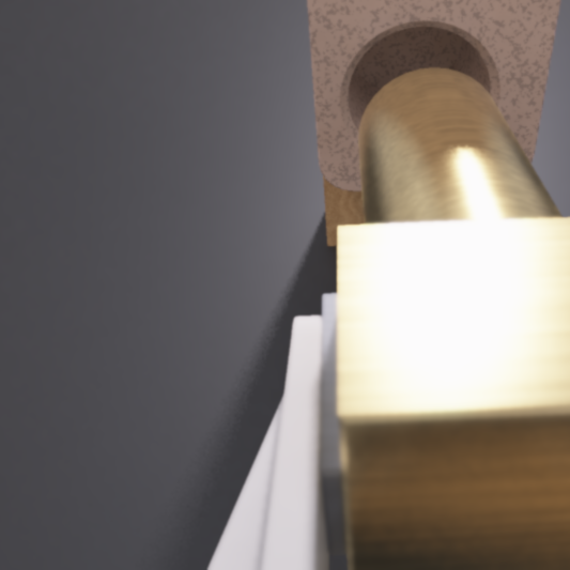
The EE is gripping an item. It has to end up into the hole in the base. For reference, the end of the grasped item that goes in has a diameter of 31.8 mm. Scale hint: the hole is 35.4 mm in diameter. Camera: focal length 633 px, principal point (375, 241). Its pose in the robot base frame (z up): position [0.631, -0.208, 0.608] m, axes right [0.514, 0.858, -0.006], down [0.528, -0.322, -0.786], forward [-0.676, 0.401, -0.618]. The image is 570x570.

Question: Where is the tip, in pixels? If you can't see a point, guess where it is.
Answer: (428, 135)

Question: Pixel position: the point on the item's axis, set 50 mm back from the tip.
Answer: (468, 262)

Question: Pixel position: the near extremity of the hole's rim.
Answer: (403, 32)

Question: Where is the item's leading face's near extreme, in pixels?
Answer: (414, 77)

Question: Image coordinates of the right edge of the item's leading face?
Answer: (489, 118)

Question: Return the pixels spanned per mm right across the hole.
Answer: 4.1

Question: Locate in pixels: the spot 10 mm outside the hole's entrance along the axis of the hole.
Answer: (425, 120)

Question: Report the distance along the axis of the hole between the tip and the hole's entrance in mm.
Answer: 17.3 mm

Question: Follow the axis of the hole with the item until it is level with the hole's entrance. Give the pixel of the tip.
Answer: (420, 101)

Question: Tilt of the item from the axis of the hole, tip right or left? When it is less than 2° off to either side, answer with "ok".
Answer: ok

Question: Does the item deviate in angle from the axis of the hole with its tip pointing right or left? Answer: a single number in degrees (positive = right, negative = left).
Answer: -1

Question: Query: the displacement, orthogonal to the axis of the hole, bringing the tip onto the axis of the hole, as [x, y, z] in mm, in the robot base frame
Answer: [0.0, 0.0, 0.0]

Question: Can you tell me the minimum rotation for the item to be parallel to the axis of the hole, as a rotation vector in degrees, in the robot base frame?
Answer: [3, 5, 0]

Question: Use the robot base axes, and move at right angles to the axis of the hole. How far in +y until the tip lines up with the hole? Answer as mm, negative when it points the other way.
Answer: 0.0

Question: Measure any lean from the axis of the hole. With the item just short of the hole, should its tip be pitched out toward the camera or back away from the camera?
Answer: Out toward the camera

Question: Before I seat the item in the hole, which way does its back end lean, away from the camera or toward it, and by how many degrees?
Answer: Toward the camera, by 5 degrees.
